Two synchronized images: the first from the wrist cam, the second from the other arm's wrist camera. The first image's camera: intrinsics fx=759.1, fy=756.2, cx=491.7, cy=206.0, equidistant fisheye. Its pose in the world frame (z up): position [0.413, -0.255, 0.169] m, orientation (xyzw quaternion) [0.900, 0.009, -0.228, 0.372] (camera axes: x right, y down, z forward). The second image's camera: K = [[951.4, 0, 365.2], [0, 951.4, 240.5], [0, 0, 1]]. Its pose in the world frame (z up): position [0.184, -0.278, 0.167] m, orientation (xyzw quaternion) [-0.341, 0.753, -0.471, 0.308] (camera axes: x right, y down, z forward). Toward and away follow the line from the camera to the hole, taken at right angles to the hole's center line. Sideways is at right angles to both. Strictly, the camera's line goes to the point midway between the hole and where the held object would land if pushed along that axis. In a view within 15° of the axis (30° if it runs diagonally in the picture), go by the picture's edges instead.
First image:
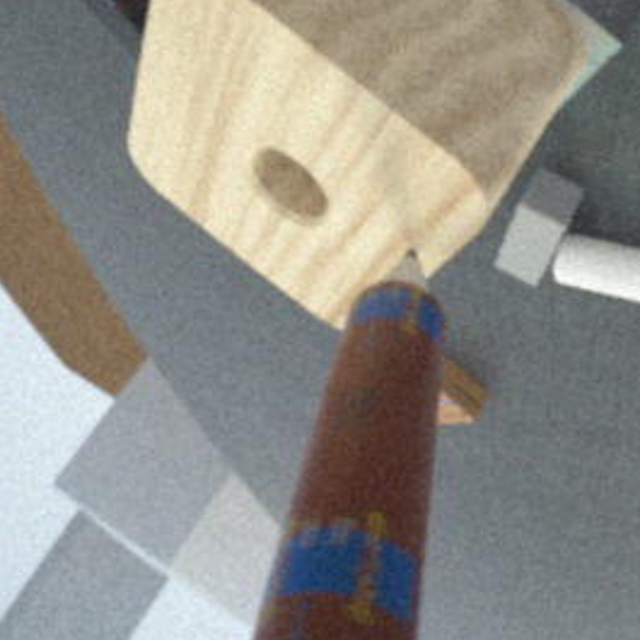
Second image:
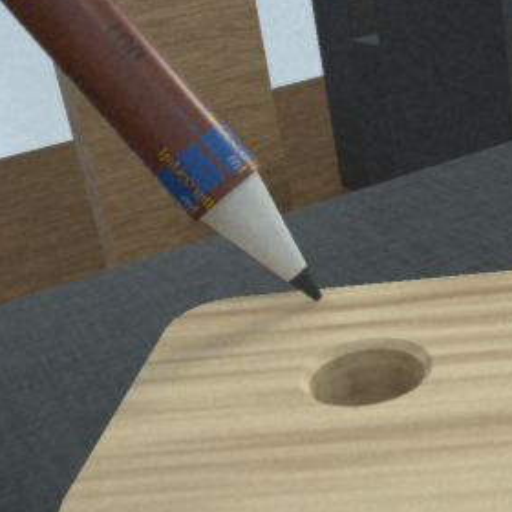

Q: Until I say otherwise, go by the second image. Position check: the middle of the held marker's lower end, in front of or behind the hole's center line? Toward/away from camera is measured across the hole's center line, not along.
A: Behind

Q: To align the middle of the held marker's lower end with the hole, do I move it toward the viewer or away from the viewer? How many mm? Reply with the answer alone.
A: Toward, 31.2 mm

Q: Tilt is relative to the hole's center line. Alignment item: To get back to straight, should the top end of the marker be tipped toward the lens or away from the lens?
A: The top end should be tipped 15° toward the lens.

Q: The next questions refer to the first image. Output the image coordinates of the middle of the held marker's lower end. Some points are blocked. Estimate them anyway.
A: [412, 252]

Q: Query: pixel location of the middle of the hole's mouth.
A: [285, 188]

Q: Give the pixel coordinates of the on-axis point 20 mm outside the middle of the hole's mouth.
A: [230, 252]

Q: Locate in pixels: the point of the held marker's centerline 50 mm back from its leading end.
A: [380, 403]

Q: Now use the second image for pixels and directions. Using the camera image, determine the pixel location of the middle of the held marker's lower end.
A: [319, 298]

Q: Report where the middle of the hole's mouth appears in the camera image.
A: [365, 369]

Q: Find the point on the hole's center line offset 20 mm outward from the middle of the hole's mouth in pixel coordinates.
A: [348, 264]

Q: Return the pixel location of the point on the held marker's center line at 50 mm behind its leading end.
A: [153, 108]

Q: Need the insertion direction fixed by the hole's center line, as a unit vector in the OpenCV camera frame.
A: [0.14, 0.92, 0.37]

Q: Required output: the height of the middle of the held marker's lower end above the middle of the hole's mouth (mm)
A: 0.6 mm

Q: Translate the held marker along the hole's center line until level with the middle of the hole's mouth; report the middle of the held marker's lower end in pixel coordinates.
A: [319, 301]

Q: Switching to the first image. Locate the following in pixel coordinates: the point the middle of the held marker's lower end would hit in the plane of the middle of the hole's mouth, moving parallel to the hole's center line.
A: [413, 249]

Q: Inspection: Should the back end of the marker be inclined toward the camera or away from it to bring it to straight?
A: The back end should be inclined 33° away from the camera.

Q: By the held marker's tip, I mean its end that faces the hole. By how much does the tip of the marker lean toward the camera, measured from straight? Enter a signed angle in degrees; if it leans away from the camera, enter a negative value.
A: -33°
